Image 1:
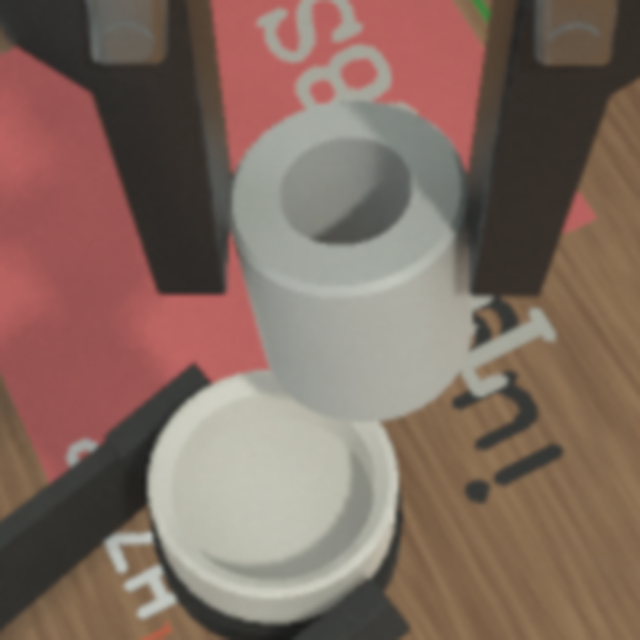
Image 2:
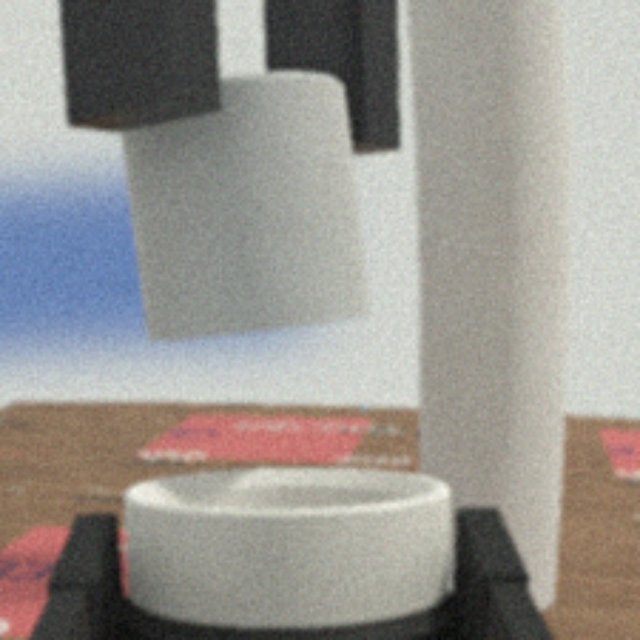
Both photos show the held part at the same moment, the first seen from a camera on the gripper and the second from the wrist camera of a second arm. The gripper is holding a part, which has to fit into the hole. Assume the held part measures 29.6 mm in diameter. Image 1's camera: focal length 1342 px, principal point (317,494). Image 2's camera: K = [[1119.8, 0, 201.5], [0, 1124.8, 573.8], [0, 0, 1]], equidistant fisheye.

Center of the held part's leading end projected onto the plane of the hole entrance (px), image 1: (364,392)
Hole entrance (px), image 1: (272,478)
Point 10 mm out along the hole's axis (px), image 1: (269,449)
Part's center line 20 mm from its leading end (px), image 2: (240,176)
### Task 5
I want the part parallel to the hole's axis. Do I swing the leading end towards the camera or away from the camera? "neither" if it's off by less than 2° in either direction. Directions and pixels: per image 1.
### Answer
Away
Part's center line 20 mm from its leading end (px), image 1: (353,245)
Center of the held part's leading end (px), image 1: (366,330)
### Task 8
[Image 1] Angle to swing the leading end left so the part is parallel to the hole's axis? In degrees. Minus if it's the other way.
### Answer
5.7
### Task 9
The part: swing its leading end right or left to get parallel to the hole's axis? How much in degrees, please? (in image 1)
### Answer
5.7° left
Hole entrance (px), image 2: (286,486)
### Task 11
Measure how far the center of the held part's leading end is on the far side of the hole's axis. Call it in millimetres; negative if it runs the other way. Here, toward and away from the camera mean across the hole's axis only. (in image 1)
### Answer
13.9
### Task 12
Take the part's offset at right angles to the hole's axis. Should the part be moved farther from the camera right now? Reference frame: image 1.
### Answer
No
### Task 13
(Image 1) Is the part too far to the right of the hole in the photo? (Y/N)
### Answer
Y
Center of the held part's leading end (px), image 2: (260,326)
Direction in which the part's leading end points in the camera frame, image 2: [0.13, 0.96, 0.25]
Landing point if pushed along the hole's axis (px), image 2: (263,467)
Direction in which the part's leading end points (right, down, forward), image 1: [0.12, 0.44, 0.89]
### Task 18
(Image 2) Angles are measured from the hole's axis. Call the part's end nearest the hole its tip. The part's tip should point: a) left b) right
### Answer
a
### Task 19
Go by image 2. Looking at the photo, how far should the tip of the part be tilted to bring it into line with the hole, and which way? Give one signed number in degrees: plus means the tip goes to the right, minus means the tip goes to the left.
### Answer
-5.4°
